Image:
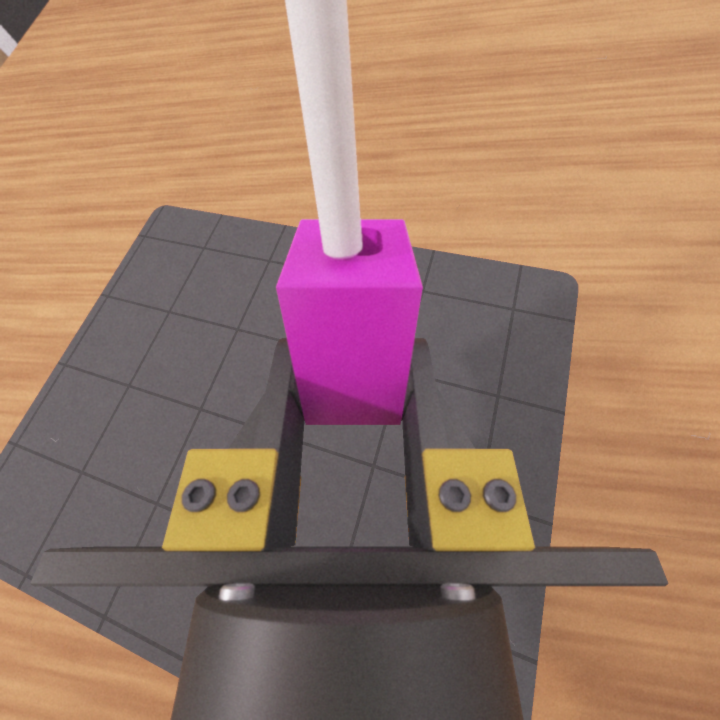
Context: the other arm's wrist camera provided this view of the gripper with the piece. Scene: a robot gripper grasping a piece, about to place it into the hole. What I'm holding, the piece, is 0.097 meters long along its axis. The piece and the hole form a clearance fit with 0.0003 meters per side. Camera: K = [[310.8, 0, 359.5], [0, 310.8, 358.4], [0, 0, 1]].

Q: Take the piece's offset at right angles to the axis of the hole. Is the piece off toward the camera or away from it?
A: toward
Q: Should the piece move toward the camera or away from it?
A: away
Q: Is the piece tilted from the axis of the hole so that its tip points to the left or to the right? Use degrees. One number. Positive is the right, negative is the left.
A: 4
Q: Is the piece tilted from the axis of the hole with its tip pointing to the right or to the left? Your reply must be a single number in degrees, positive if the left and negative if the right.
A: -4
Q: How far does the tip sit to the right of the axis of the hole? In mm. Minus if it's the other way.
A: -4.4
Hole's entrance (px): (363, 240)
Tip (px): (343, 244)
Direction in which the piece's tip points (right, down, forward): [0.07, 0.71, 0.70]
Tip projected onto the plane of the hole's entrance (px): (343, 250)
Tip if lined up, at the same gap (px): (363, 235)
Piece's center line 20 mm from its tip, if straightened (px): (338, 126)
